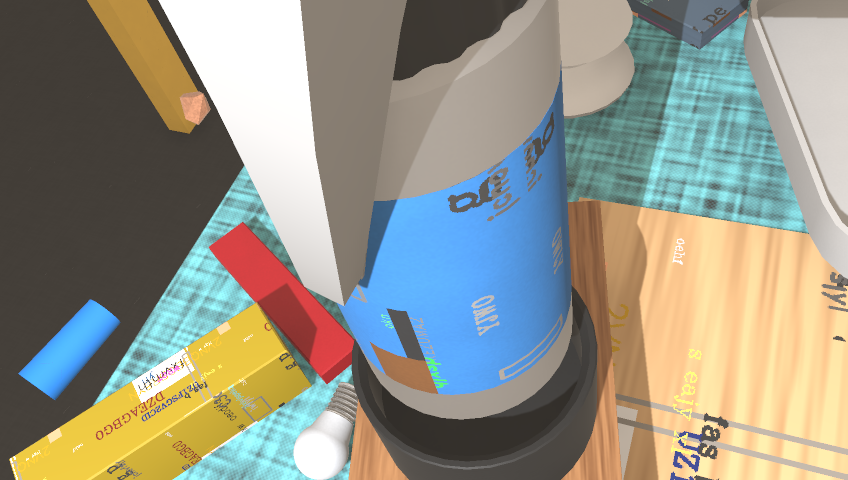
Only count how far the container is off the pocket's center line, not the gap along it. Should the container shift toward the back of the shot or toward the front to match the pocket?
Toward the front
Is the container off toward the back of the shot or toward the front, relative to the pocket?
Toward the back
